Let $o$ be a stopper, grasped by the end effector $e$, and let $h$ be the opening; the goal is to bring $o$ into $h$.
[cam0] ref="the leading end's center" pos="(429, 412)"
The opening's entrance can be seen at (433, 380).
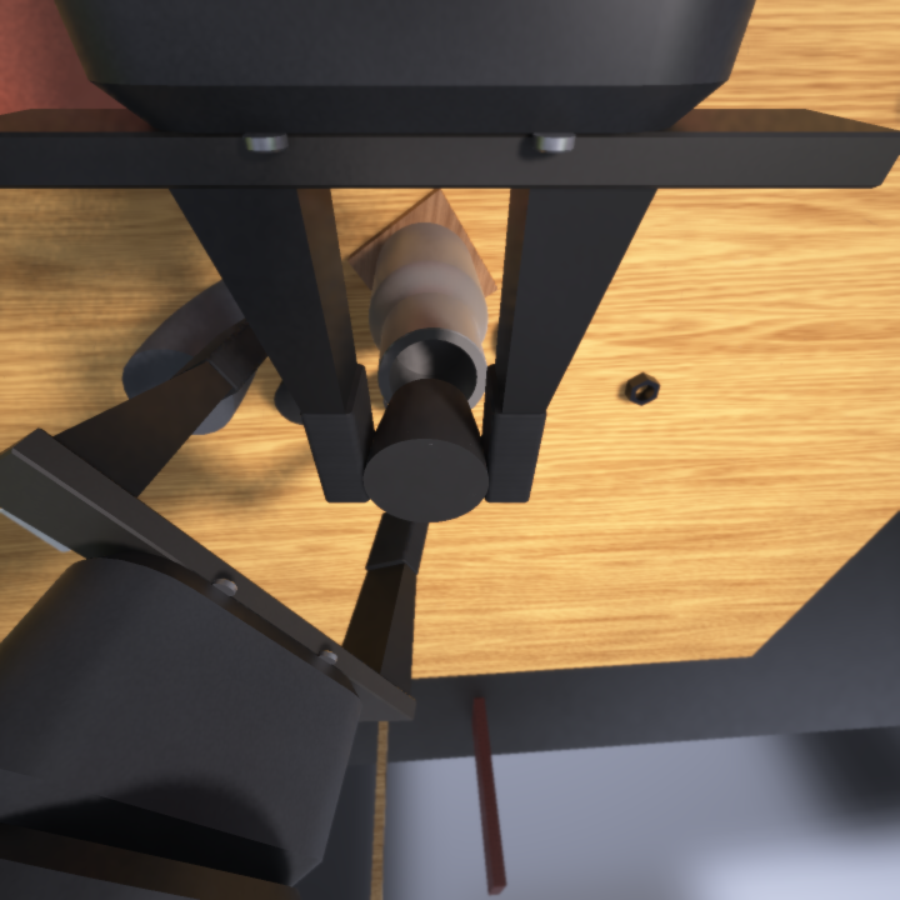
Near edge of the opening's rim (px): (430, 339)
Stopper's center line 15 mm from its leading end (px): (427, 452)
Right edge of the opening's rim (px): (477, 377)
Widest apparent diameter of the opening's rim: 88 px
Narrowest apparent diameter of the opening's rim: 76 px
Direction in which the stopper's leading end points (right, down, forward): [0.00, -0.70, 0.72]
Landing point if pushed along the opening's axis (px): (426, 373)
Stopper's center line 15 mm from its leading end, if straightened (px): (431, 449)
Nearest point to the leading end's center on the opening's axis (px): (436, 419)
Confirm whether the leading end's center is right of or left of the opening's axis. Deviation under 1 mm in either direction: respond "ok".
Left
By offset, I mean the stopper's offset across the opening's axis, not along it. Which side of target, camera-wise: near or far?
Near.
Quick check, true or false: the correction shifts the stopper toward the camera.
False
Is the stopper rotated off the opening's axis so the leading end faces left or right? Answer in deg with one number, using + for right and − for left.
4
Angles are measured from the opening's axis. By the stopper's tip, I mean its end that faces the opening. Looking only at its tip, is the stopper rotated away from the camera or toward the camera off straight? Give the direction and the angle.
Toward the camera, 3°
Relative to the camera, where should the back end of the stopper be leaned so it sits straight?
Toward the camera
